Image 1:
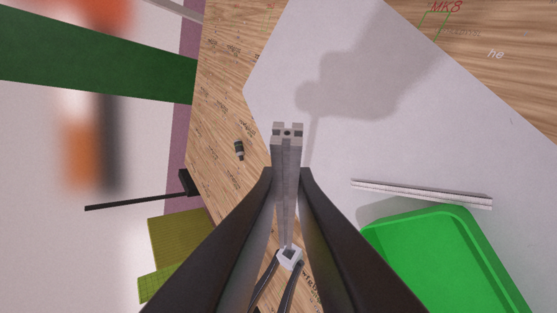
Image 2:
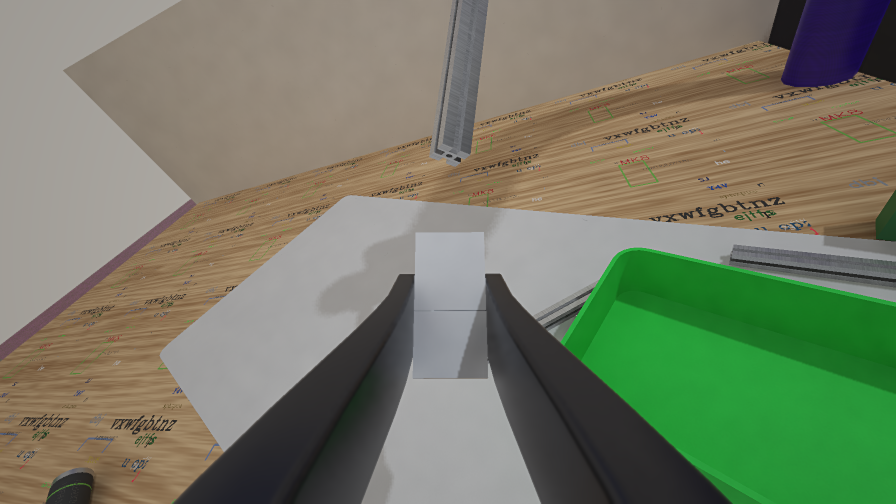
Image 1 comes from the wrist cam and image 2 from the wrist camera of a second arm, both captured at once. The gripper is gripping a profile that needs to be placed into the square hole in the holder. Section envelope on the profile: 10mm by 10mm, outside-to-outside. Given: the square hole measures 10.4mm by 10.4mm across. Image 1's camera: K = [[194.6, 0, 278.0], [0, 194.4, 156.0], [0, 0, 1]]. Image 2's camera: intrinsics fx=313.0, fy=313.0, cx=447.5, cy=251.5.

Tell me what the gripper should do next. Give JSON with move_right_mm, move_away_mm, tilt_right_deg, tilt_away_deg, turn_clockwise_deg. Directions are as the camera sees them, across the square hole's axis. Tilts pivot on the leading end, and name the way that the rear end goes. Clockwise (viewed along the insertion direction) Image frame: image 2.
{"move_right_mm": 0.0, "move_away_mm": 0.0, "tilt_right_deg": -7, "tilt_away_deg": 0, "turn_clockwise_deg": 28}
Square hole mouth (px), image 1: [288, 252]
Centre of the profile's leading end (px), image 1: [285, 242]
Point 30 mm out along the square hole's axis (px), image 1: [285, 242]
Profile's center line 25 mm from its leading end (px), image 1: [286, 234]
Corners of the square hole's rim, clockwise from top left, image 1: [287, 244], [296, 250], [290, 260], [281, 254]
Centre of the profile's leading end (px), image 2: [449, 155]
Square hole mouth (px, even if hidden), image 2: [449, 241]
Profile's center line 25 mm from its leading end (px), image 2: [458, 90]
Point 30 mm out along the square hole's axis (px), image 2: [449, 151]
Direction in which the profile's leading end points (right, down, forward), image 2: [-0.12, 0.97, -0.22]
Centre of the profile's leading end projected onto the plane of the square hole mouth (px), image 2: [449, 241]
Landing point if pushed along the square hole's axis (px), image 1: [288, 252]

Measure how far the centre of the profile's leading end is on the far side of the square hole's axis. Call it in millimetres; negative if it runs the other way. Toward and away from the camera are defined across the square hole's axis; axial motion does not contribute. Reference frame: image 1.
0.0
